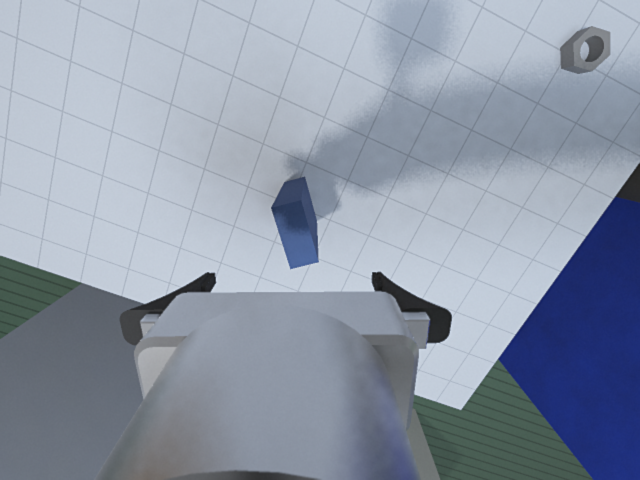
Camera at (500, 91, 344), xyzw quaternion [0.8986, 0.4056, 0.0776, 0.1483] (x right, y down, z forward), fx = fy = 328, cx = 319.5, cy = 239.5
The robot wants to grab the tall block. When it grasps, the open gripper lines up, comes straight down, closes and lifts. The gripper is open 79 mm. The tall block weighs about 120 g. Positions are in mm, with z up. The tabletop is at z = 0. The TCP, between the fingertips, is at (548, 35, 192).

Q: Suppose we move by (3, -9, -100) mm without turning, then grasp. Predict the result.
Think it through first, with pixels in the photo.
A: Open fingertips: (245, 232) and (344, 232)
Their height above the table: 92 mm
Way in: clear.
The fingers overlap it by 22 mm from their tips.
Width at the pads: 24 mm
Once gripped, the pads press on it about 10° from head-on.
Weight: about 120 g
Center of mass: (298, 215), 4 mm horizontally from the middle of where it's gripped
The pads can hold that.
Answer: It's held firmly, and lifts cleanly.

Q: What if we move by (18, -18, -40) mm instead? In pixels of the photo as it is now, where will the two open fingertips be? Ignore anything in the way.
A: (234, 286) and (356, 285)

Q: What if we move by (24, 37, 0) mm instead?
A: (301, 265) and (457, 264)
